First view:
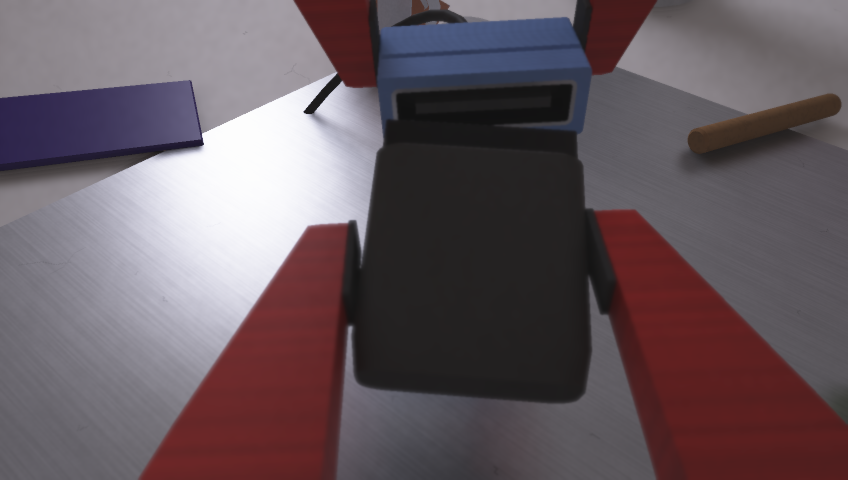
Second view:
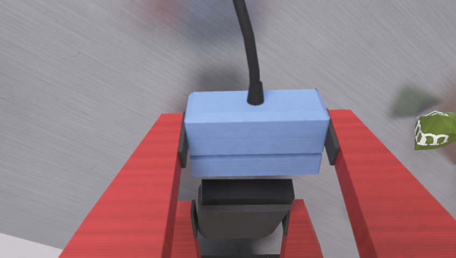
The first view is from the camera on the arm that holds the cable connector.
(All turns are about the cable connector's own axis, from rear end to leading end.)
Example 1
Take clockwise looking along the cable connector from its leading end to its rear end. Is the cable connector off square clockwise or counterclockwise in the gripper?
counterclockwise
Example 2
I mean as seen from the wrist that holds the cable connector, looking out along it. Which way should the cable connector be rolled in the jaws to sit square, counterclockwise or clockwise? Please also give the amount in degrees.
counterclockwise, 2°
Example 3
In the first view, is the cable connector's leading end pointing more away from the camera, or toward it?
away
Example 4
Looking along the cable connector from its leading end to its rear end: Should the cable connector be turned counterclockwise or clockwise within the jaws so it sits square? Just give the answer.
clockwise
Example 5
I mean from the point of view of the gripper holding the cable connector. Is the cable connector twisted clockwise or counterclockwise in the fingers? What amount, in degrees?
clockwise, 2°
